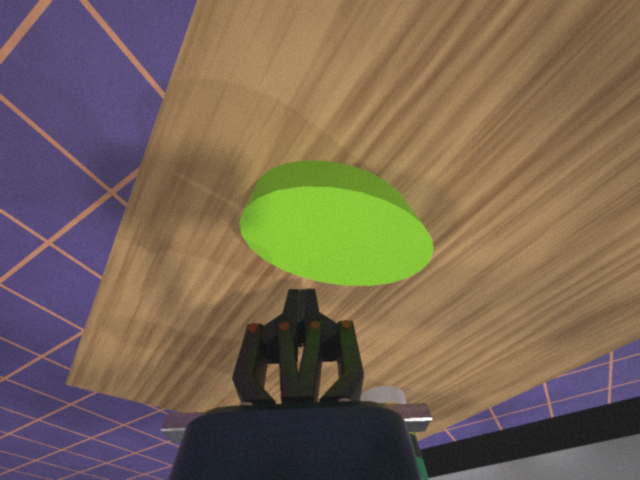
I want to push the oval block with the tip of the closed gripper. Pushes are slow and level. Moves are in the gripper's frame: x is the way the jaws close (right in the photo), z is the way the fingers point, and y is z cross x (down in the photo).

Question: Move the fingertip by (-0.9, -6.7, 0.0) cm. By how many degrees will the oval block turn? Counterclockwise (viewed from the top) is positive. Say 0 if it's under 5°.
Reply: -45
